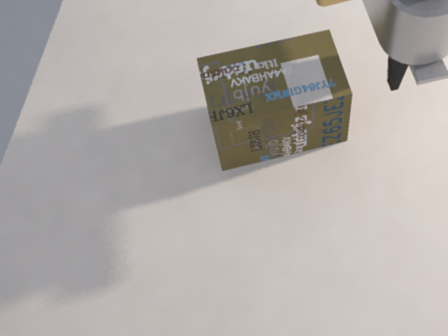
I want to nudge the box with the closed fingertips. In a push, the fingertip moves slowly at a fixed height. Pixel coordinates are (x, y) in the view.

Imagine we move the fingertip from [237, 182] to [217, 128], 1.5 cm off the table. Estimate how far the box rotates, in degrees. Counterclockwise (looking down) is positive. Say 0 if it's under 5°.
-32

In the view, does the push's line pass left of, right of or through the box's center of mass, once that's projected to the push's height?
Left of it

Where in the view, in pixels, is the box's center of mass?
[275, 101]

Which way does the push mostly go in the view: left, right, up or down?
up
